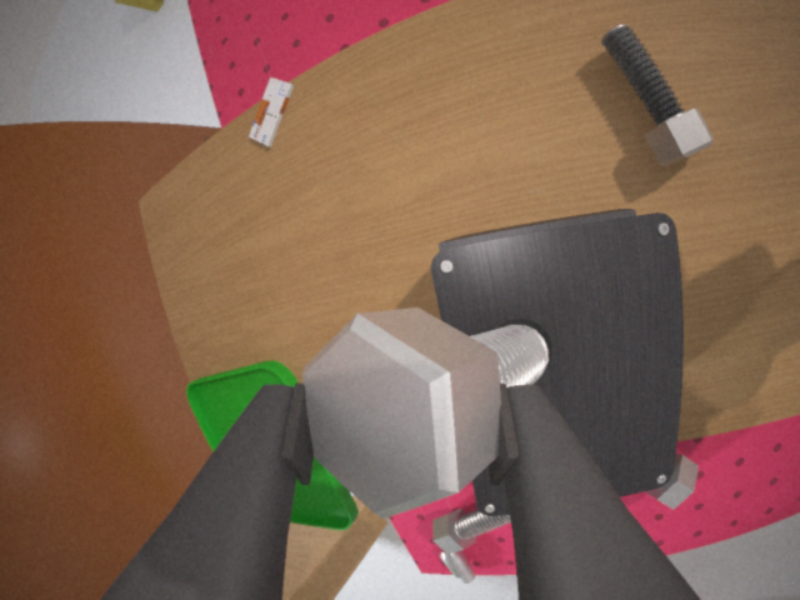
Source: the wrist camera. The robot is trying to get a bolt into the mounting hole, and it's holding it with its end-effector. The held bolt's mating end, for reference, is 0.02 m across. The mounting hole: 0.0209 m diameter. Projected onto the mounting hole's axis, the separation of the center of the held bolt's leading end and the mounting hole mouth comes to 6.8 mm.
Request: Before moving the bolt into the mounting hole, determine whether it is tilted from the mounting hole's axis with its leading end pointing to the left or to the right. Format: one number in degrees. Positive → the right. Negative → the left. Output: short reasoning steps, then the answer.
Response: Leading end at [519, 354]
50 mm back along its center line: [437, 394]
If it were straight, that would be at [536, 441]
The difference has a component of 89.4 px to the left
At about 4.99 px/mm, that's 89.4 / 4.99 = 17.9 mm
Its tail end leans asin(17.9 / 50) = 21° that way, so its leading end points to the right
=> 21
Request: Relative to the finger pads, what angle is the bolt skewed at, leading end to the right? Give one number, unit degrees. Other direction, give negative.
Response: 37
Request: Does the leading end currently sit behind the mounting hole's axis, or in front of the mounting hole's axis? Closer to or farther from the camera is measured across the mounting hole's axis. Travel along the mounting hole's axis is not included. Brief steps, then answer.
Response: Leading end at [519, 354], mounting hole at [518, 352]
Gap along the axis ≈ 6.8 mm
Pushed straight in, it lands at [518, 347]
Its miss has a component of 4.4 px toward the viewer
Scale that way ≈ 2.8 px/mm
Offset = 4.4 / 2.8 = 1.6 mm
=> In front
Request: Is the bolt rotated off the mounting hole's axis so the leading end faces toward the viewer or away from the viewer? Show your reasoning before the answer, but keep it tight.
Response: Leading end at [519, 354]
50 mm back along its center line: [437, 394]
If it were straight, that would be at [536, 441]
The difference has a component of 53.2 px toward the viewer
At about 4.35 px/mm, that's 53.2 / 4.35 = 12.2 mm
Its tail end leans asin(12.2 / 50) = 14° that way, so its leading end points away from the viewer
=> Away
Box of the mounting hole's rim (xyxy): [487, 322, 548, 380]
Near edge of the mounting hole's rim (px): [511, 323]
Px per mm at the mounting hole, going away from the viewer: 2.8
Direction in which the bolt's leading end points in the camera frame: [0.60, -0.07, 0.79]
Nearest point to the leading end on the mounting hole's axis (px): [519, 359]
